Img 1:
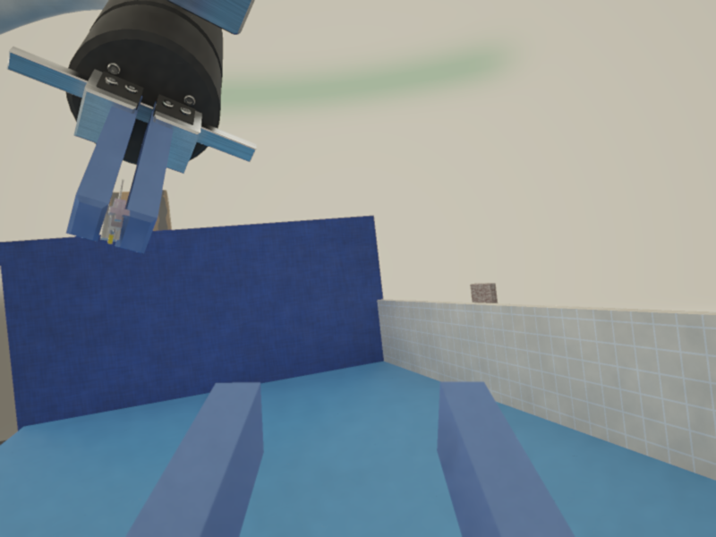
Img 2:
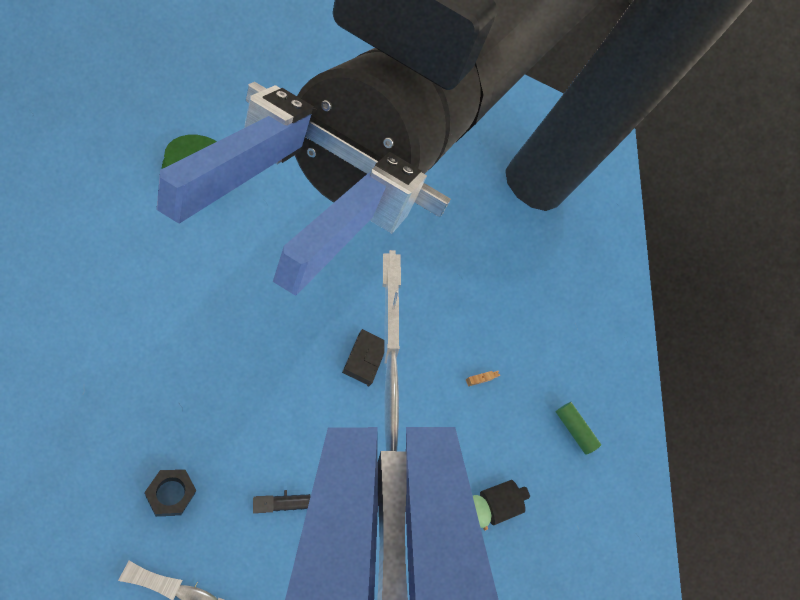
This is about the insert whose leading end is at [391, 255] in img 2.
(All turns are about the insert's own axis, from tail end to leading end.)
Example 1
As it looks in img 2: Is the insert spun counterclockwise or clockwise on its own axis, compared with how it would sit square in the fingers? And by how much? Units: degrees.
clockwise, 7°
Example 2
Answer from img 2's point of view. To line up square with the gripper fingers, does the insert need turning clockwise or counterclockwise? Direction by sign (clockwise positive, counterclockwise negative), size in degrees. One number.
-7
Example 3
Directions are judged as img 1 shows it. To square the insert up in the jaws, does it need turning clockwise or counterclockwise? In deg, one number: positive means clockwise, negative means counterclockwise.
7
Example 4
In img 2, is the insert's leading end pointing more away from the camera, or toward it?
away
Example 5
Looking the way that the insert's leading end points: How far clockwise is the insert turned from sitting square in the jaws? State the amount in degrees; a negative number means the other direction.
7
